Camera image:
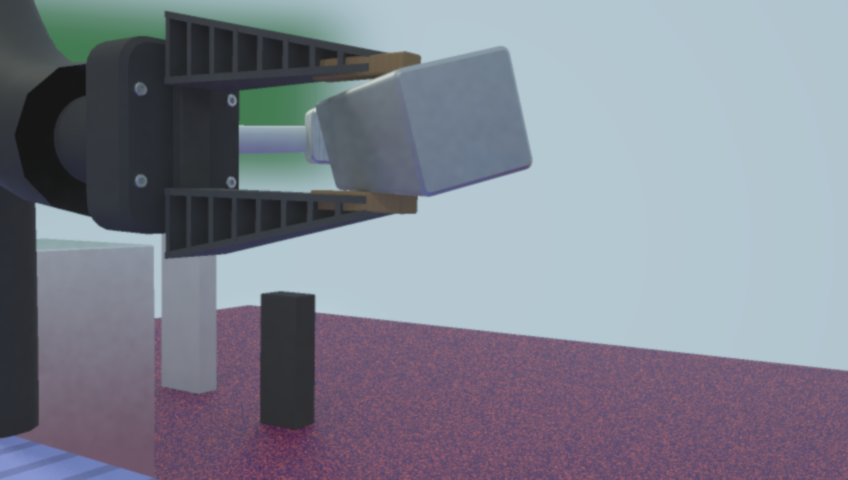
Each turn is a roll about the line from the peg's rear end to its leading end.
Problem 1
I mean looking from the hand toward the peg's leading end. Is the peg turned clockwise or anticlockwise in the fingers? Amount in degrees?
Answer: clockwise, 16°

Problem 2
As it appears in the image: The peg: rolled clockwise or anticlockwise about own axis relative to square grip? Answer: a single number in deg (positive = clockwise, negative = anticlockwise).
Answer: -16

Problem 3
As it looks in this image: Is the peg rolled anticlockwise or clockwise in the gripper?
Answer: anticlockwise
